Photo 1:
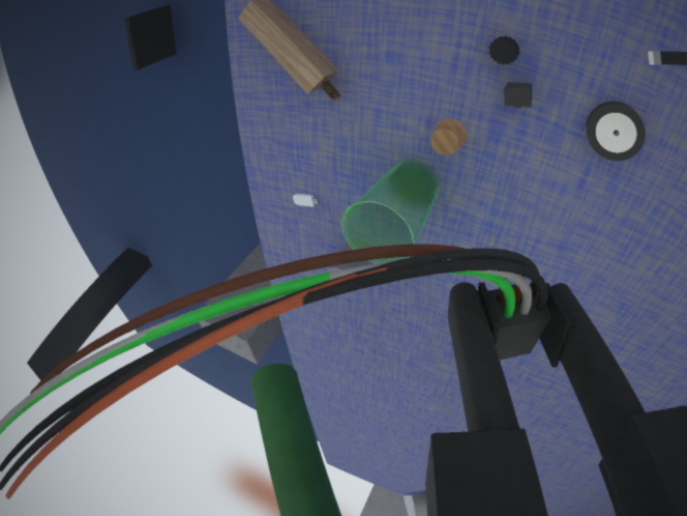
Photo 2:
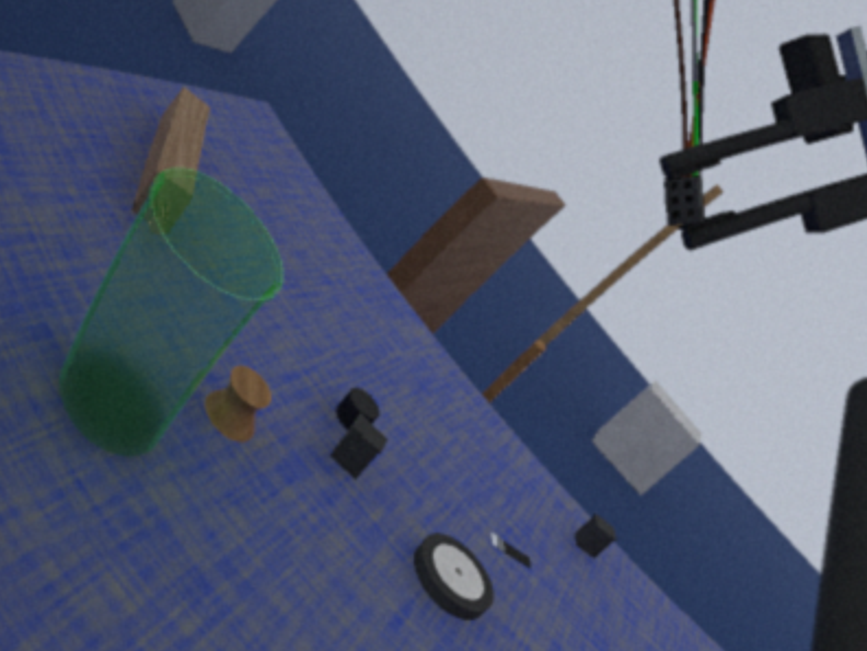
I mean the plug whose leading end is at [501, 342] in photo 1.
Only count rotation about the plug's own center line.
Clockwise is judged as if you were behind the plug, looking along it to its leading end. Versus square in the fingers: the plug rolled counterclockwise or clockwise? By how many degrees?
Counterclockwise, 11°
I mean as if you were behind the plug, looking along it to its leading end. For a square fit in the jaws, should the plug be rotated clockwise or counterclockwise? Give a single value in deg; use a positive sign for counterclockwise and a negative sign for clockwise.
-11
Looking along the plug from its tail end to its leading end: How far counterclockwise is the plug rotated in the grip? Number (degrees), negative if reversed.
+11
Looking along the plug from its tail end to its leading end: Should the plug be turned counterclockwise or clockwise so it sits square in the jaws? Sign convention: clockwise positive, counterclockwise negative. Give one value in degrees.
+11
